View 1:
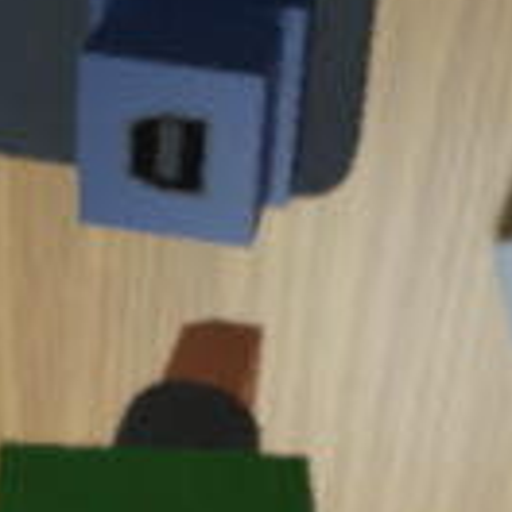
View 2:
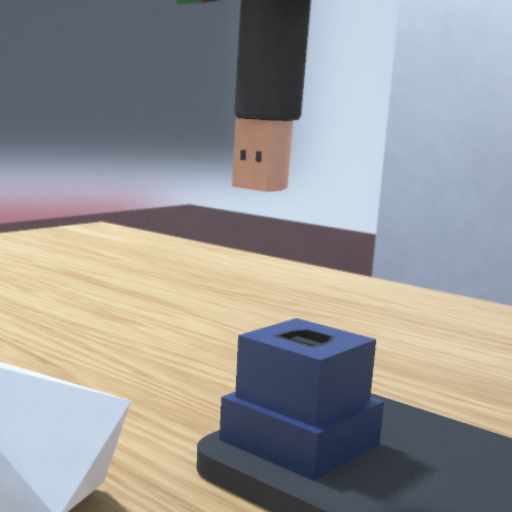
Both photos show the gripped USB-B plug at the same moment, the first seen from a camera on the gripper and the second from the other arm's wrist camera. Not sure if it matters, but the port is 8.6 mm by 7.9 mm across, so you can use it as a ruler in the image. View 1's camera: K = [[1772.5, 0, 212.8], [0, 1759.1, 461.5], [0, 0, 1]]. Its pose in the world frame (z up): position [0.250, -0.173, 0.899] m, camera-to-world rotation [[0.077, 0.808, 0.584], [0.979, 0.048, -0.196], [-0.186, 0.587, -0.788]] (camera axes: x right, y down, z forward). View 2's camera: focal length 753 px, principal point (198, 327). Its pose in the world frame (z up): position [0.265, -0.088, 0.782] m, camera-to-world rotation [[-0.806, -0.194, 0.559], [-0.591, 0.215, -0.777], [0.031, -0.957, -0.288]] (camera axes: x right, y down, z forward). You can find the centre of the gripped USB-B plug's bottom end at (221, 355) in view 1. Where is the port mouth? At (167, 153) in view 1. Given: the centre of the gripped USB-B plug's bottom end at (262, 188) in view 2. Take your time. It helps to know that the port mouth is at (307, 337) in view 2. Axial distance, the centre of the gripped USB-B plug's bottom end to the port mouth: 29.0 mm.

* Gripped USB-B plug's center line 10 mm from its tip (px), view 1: (198, 416)
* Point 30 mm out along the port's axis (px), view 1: (97, 303)
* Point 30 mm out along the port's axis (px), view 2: (319, 181)
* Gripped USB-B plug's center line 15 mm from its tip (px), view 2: (268, 100)
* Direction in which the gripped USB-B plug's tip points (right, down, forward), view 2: [-0.05, 0.96, 0.29]
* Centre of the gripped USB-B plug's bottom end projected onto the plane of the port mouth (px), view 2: (253, 343)
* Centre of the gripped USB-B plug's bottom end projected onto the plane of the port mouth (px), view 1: (272, 204)
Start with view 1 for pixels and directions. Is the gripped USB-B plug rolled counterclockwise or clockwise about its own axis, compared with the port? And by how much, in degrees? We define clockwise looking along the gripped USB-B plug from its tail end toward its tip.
1° clockwise
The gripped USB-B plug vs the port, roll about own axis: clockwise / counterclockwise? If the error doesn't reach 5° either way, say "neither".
neither
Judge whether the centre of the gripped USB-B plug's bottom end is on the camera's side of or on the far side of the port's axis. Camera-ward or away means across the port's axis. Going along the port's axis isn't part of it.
Far side
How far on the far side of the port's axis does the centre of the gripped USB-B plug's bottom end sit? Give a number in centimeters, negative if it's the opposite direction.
0.09
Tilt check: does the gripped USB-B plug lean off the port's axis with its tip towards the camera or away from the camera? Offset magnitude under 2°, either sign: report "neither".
neither
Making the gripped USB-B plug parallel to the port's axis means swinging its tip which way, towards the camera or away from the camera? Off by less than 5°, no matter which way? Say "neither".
neither
